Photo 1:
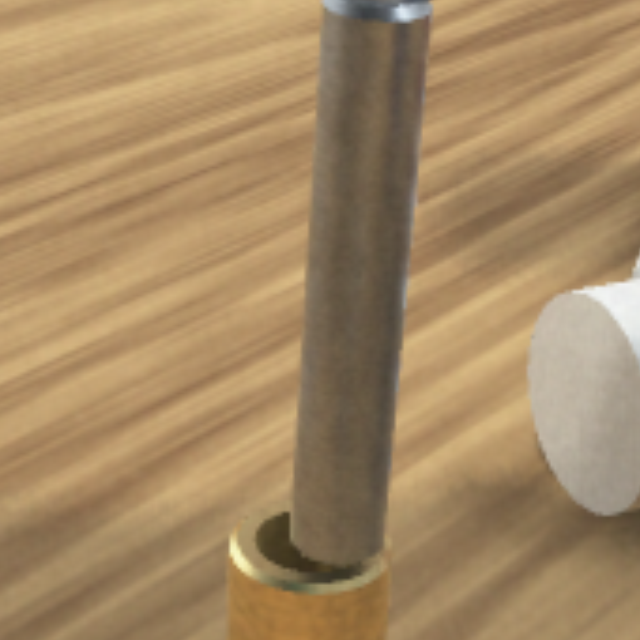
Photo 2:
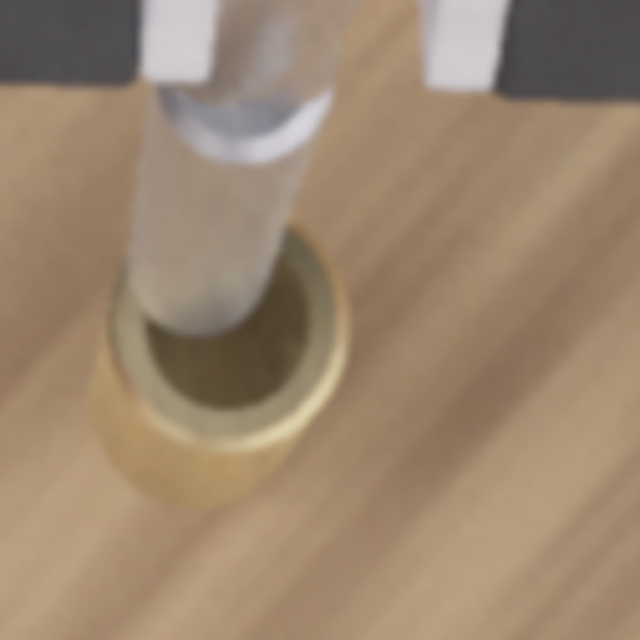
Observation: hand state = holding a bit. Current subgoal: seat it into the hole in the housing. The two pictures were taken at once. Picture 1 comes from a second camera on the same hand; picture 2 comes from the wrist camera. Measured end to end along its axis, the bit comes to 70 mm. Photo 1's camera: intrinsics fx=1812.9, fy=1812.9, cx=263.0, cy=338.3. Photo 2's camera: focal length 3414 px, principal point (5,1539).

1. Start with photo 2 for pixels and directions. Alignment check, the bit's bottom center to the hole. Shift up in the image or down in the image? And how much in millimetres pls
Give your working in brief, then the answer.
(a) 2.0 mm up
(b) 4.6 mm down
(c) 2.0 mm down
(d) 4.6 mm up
Bottom at (197,264), hole at (228,324)
Gap along the axis ≈ 1.1 mm
Pushed straight in, it lands at (196,270)
Its miss has a component of 54.2 px up in the image
Scale that way ≈ 27.3 px/mm
Offset = 54.2 / 27.3 = 2.0 mm
So: c
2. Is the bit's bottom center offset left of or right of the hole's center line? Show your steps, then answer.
Bottom at (197,264), hole at (228,324)
Gap along the axis ≈ 1.1 mm
Pushed straight in, it lands at (196,270)
Its miss has a component of 32.6 px left
Scale that way ≈ 25.97 px/mm
Offset = 32.6 / 25.97 = 1.3 mm
So: left
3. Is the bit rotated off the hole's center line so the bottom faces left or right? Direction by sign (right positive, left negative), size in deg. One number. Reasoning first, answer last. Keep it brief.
Bottom at (197,264)
30 mm back along its center line: (242,76)
If it were straight, that would be at (259,84)
The difference has a component of 17.6 px left
At about 33.91 px/mm, that's 17.6 / 33.91 = 0.5 mm
Its top leans asin(0.5 / 30) = 1° that way, so its bottom points right
So: 1
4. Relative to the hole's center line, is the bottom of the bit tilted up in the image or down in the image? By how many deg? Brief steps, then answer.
Bottom at (197,264)
30 mm back along its center line: (242,76)
If it were straight, that would be at (259,84)
The difference has a component of 8.2 px up in the image
At about 36.05 px/mm, that's 8.2 / 36.05 = 0.2 mm
Its top leans asin(0.2 / 30) = 0° that way
So: 0°
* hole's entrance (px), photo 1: (311,540)
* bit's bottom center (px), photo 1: (336,543)
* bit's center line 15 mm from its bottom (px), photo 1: (354,303)
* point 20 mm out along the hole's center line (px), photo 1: (326,218)
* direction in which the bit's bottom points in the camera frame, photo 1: [-0.05, 0.88, 0.47]
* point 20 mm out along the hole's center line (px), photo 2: (270,226)
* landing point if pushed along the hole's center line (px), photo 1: (335,560)
